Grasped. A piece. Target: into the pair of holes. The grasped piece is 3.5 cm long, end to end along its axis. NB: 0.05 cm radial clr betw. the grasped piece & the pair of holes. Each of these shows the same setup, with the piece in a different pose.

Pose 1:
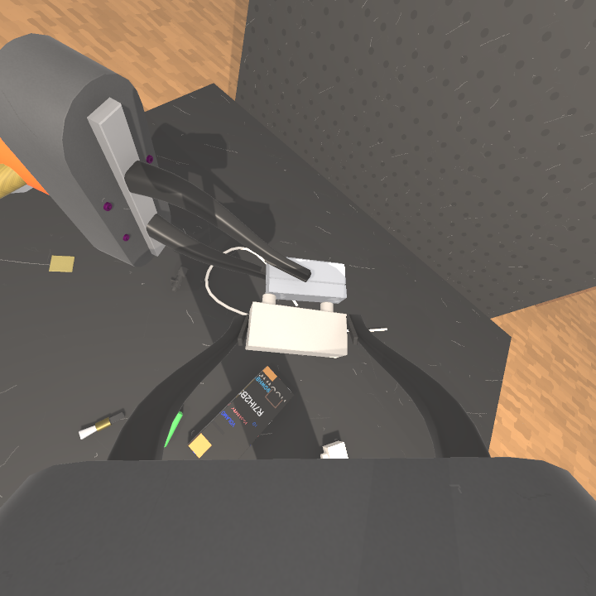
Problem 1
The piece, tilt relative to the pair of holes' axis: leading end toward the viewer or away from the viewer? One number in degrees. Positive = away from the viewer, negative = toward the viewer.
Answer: 1
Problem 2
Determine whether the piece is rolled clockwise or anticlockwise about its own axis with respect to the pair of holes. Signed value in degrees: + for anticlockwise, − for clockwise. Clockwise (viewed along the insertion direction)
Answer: 1
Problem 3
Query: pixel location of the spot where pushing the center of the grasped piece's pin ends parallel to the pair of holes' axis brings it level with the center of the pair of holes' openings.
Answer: (298, 296)
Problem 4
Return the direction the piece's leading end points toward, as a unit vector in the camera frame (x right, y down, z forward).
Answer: [0.05, -0.94, 0.33]

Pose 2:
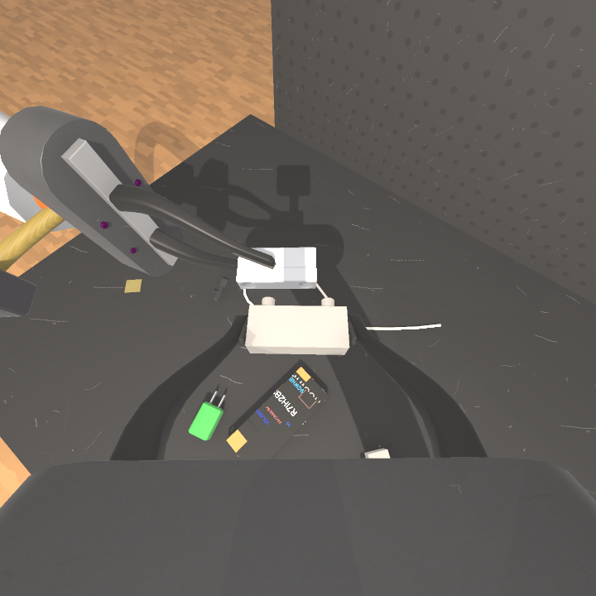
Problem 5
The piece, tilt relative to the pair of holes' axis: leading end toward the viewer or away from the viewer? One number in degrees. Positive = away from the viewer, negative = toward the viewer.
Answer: 5
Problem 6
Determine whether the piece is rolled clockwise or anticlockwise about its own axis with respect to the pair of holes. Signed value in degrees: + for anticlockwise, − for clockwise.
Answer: -1
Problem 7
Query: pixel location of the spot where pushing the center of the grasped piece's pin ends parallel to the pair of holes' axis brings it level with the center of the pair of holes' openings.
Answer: (298, 284)
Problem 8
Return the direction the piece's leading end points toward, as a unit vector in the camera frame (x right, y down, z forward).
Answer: [0.02, -0.90, 0.44]

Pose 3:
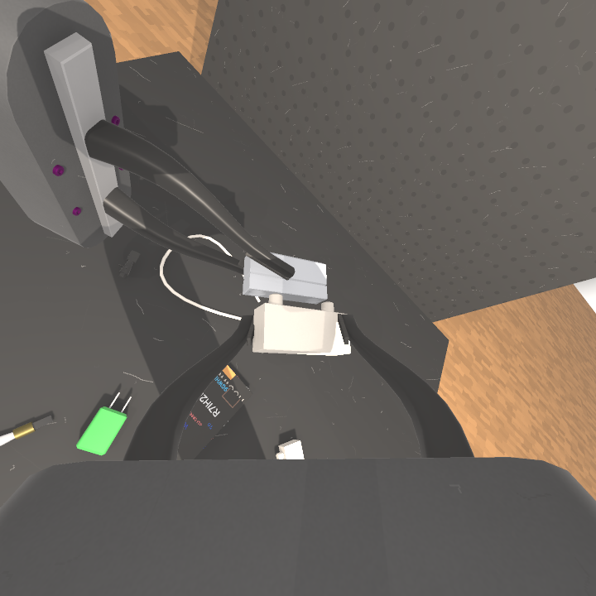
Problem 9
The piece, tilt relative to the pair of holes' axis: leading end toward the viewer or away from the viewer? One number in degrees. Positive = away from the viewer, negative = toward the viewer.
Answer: 0
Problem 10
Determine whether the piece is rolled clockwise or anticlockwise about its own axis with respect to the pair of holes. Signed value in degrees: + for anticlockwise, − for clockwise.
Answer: -3
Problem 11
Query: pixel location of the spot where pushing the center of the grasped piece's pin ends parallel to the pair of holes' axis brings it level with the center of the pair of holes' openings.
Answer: (302, 299)
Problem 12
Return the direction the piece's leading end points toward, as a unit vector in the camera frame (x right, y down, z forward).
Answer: [-0.01, -0.96, 0.29]

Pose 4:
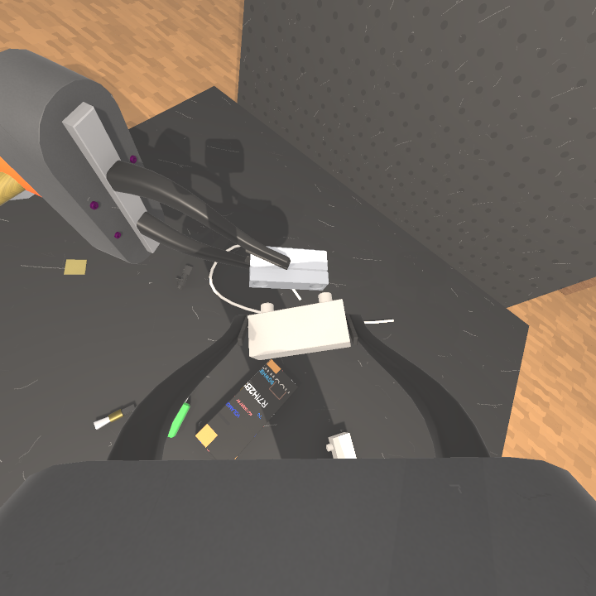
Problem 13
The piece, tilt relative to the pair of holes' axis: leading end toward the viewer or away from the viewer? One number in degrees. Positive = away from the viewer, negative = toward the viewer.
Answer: 4
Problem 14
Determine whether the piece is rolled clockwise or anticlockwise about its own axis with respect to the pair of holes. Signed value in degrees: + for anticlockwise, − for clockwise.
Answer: 24
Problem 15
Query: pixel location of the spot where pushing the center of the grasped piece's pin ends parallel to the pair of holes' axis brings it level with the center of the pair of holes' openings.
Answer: (294, 283)
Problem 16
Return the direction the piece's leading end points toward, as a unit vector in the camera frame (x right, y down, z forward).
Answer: [-0.11, -0.92, 0.37]

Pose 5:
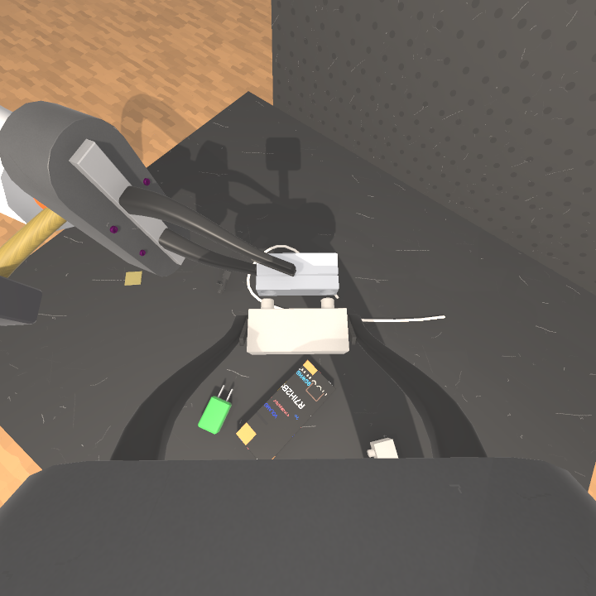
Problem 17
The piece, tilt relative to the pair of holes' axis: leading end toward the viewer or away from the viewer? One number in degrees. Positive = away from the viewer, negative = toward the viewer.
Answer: 0
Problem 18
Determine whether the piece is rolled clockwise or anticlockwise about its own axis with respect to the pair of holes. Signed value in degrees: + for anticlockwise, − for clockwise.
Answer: 0
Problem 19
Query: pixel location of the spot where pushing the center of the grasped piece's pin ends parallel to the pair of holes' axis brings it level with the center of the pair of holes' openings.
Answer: (297, 292)
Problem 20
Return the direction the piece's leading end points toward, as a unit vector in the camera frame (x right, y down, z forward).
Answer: [-0.01, -0.96, 0.29]
